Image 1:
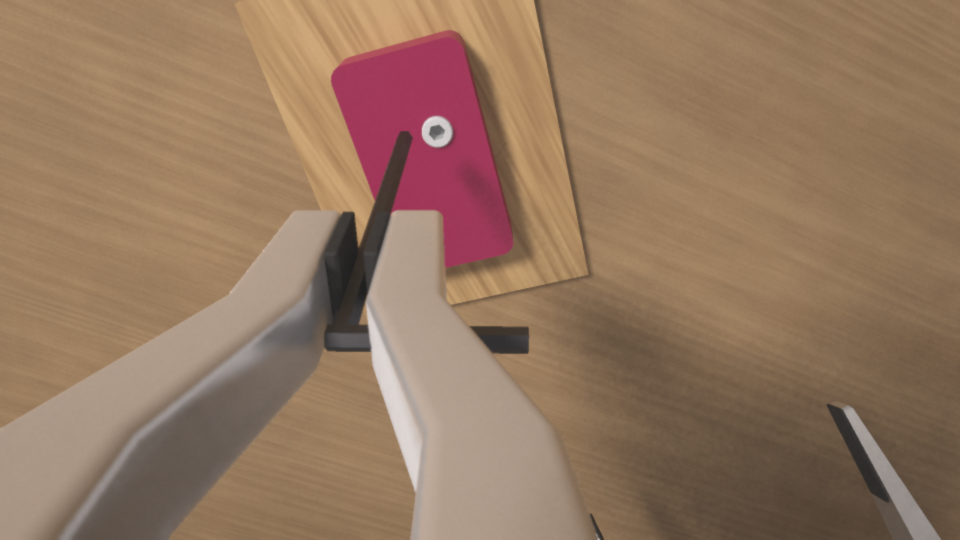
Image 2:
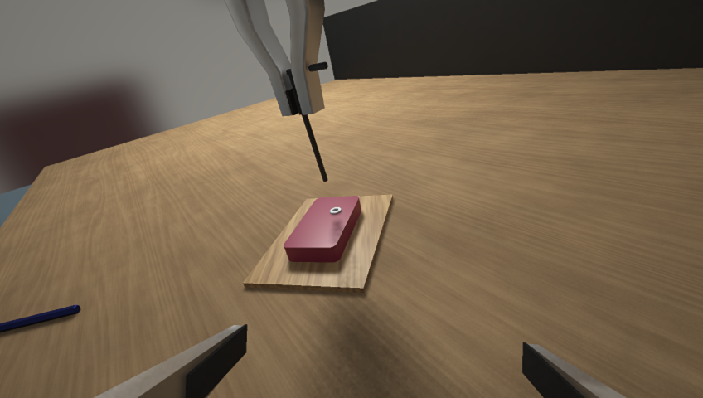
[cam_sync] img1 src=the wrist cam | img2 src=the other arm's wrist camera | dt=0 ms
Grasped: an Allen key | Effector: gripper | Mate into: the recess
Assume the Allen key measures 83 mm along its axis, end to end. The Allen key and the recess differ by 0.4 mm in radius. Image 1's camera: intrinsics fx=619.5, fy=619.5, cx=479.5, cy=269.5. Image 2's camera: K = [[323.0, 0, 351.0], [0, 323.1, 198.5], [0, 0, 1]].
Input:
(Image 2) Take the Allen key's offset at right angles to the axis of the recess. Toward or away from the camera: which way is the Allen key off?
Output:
Away from the camera
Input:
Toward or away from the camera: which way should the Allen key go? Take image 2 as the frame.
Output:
Toward the camera
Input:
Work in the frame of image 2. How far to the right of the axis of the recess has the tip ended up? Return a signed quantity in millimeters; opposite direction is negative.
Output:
-1.7
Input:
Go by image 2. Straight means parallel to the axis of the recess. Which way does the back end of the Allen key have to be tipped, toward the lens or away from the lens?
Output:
Away from the lens
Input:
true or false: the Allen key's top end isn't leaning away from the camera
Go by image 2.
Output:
true
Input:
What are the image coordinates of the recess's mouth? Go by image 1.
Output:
(437, 132)
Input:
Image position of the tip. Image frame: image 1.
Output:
(405, 137)
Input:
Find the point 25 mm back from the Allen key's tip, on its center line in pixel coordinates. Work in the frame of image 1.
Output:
(391, 178)
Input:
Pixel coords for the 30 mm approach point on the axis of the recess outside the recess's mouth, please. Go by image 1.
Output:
(430, 169)
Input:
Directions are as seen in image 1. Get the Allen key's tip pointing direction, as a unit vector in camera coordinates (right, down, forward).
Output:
[0.02, -0.55, 0.83]
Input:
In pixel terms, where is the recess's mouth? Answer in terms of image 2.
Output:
(335, 209)
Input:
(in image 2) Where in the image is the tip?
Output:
(325, 180)
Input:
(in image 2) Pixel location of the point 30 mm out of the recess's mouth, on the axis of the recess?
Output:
(326, 174)
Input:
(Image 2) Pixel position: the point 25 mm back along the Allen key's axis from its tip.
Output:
(316, 150)
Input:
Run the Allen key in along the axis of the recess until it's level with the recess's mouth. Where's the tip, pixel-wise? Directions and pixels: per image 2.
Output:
(332, 205)
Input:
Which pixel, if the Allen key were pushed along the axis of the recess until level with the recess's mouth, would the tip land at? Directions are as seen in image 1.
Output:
(413, 113)
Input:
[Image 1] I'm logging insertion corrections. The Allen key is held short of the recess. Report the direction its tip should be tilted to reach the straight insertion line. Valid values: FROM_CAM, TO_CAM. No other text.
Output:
FROM_CAM
